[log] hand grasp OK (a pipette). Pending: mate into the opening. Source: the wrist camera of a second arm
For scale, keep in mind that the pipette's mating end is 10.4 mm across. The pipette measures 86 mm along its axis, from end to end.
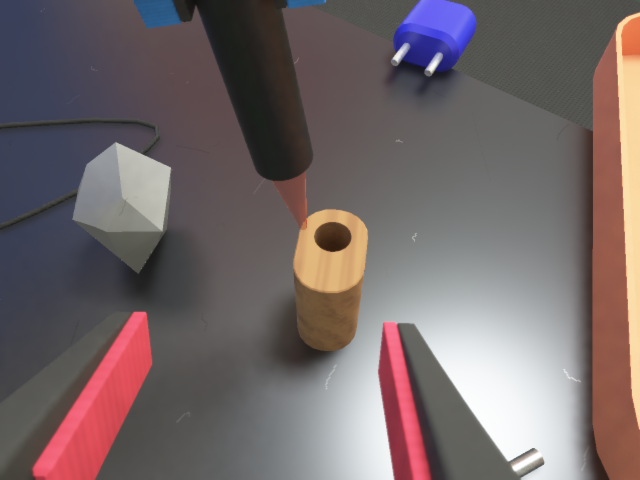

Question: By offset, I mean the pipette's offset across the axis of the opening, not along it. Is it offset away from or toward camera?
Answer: Toward

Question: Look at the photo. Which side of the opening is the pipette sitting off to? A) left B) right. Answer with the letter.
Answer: A

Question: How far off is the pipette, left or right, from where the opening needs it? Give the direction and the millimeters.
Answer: 9 mm left

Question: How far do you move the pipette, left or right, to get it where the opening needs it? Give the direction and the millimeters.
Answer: 9 mm right

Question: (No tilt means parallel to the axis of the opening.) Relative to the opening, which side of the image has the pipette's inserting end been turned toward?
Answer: Right

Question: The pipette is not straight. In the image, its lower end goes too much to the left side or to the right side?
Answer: right
